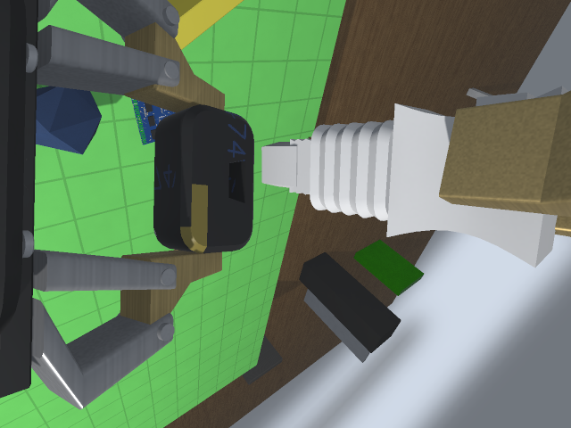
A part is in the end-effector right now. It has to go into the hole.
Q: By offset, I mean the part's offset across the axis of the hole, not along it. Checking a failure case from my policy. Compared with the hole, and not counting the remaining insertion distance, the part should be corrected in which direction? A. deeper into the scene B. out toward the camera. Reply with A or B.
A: B
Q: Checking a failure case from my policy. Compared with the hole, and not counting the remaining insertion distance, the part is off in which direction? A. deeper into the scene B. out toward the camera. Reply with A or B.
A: A
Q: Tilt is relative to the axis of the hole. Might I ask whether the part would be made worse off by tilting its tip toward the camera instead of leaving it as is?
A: No
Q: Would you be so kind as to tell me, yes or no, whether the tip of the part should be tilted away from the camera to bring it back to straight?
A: No
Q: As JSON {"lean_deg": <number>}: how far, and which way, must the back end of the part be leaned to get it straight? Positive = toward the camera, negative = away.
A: {"lean_deg": -4}
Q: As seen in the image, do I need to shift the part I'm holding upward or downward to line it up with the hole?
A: downward
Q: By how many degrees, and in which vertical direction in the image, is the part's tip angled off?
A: 7° up
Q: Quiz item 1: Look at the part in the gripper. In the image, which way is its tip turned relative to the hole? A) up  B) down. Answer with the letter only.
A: A
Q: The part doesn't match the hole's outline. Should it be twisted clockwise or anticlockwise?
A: clockwise
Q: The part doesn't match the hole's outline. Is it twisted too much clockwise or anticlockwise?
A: anticlockwise
